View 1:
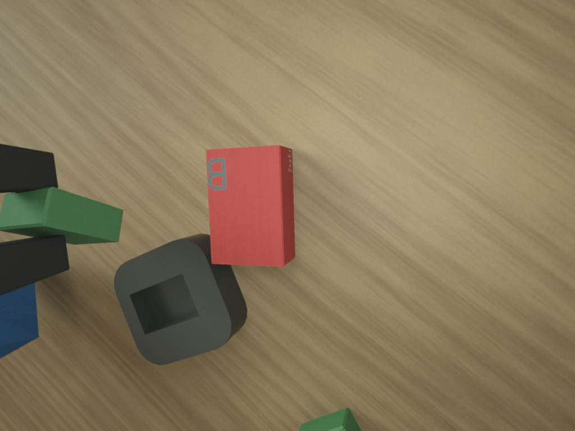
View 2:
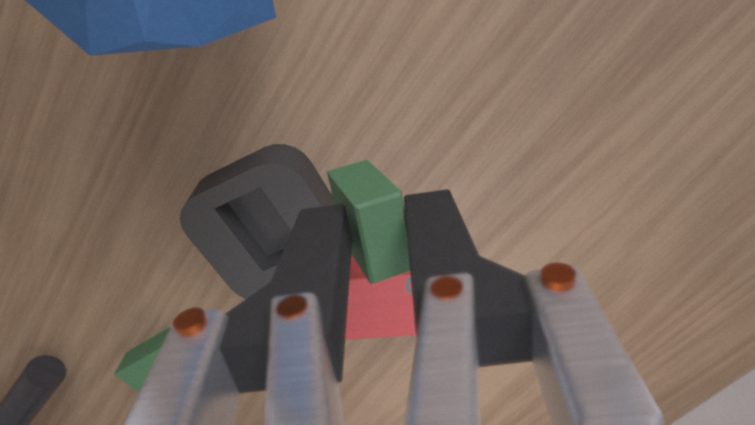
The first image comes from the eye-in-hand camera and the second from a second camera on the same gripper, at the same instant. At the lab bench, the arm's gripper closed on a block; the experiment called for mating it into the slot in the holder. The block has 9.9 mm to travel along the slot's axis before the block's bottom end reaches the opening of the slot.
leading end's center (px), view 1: (100, 228)
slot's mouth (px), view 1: (163, 305)
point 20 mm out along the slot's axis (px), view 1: (114, 330)
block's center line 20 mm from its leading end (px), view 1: (29, 210)
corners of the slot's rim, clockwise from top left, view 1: (129, 294), (182, 273), (199, 316), (144, 334)
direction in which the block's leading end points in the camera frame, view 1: [0.38, 0.25, 0.89]
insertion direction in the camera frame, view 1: [0.30, -0.10, 0.95]
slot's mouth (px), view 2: (261, 231)
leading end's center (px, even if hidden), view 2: (353, 200)
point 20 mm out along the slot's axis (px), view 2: (244, 279)
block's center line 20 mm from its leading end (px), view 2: (383, 236)
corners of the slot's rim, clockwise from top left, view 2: (213, 208), (260, 186), (307, 252), (262, 271)
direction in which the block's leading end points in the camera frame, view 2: [-0.33, -0.37, 0.87]
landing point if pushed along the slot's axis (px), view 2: (355, 180)
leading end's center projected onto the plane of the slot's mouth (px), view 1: (124, 224)
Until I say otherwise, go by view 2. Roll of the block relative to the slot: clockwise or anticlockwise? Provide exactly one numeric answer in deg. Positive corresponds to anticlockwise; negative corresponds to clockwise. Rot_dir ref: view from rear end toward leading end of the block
-18
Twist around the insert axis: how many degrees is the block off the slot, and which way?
18°, clockwise
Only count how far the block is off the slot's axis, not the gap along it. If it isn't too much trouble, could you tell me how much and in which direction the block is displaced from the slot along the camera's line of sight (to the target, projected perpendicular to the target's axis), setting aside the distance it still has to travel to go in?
21 mm toward the camera
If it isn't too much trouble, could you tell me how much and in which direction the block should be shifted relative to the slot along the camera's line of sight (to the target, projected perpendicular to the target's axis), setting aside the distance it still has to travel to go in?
21 mm away from the camera
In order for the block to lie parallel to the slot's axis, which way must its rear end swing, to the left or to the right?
left
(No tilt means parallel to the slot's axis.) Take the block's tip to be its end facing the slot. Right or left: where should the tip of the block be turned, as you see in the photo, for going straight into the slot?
right
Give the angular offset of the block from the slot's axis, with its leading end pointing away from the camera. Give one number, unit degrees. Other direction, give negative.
13
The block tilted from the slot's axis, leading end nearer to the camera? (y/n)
no
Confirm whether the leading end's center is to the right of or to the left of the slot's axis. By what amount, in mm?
right, 20 mm
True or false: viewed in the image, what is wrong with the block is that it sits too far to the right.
True
